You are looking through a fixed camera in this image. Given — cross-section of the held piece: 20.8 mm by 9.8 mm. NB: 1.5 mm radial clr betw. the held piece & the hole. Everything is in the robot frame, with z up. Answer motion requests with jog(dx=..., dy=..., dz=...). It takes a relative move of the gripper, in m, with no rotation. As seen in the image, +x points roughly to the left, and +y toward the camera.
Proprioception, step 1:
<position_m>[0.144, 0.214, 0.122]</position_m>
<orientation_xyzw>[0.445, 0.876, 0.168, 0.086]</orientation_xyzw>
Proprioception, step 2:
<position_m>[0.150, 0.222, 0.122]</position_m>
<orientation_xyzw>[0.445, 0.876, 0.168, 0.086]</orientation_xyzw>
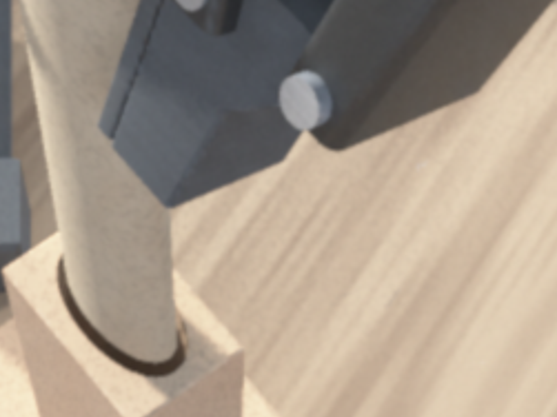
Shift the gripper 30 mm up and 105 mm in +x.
jog(dx=0.105, dy=0.000, dz=0.030)

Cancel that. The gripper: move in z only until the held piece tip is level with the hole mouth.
jog(dx=0.000, dy=0.000, dz=-0.002)

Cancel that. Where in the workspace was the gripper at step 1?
[0.144, 0.214, 0.122]
